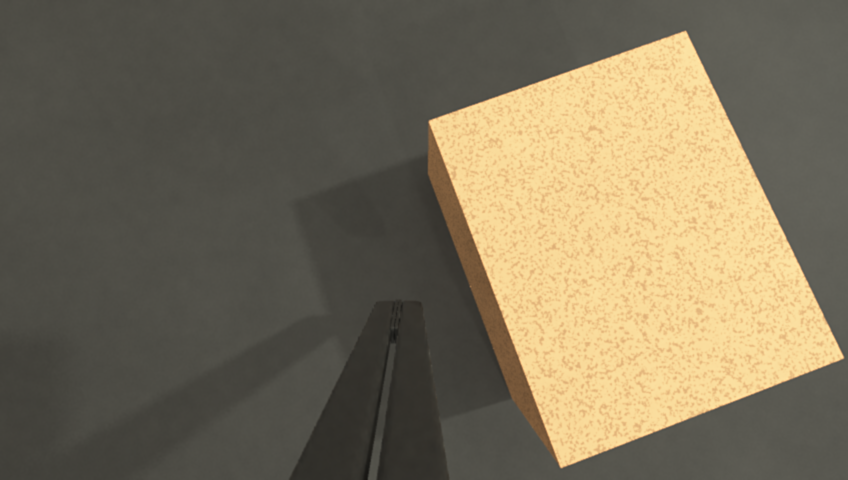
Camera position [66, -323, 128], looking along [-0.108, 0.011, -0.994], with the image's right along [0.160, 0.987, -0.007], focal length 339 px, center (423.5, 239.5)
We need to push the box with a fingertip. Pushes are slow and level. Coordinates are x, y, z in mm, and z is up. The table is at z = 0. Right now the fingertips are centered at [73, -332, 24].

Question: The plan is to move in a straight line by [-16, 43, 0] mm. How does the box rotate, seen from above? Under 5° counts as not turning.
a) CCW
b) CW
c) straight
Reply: b
